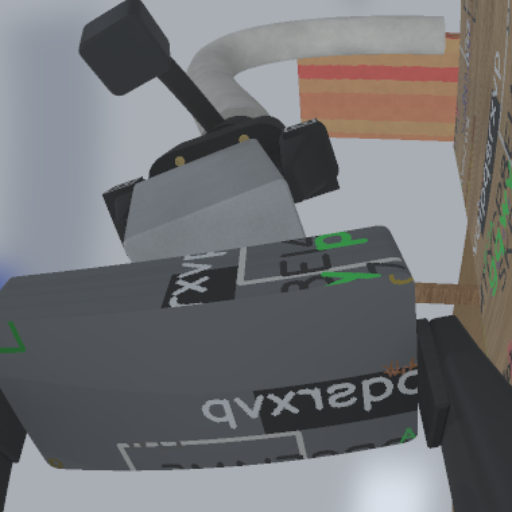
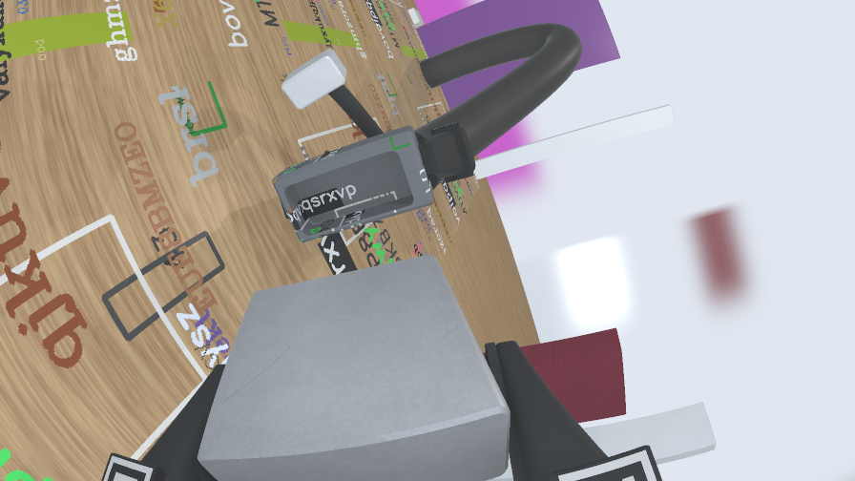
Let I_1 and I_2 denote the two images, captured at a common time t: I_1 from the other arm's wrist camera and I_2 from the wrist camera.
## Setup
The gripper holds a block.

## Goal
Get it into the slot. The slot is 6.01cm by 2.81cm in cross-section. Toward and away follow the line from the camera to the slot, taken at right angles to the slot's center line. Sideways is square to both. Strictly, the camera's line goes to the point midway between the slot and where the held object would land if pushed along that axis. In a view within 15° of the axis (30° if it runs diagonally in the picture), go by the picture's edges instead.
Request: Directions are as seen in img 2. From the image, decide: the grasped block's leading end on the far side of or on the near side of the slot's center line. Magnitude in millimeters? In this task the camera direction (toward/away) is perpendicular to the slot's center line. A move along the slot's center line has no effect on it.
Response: 3.7 mm to the far side

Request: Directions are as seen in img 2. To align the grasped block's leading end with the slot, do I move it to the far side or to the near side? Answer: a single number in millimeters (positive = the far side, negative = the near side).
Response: -3.7

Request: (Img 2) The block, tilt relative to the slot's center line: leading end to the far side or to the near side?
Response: far side

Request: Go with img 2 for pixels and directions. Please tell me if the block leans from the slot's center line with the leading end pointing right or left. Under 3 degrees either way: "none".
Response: left

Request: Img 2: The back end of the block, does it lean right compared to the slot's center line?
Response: yes

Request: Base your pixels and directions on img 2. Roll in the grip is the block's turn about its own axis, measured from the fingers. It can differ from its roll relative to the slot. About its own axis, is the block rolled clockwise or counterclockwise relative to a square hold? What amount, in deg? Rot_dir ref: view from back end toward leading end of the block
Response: 0 degrees

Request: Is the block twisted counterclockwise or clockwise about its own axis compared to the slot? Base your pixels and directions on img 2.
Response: clockwise
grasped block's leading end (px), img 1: [216, 244]
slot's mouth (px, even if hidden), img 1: [216, 339]
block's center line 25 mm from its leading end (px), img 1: [210, 216]
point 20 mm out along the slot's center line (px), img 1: [224, 285]
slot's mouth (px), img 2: [346, 195]
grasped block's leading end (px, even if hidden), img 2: [350, 308]
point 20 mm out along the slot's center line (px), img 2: [337, 212]
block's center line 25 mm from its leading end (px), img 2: [351, 363]
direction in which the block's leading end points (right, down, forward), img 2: [-0.19, -0.40, 0.90]
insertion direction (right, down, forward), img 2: [-0.01, -0.47, 0.89]
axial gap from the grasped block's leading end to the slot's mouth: 71.4 mm
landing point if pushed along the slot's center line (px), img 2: [376, 215]
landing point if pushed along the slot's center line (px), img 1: [185, 395]
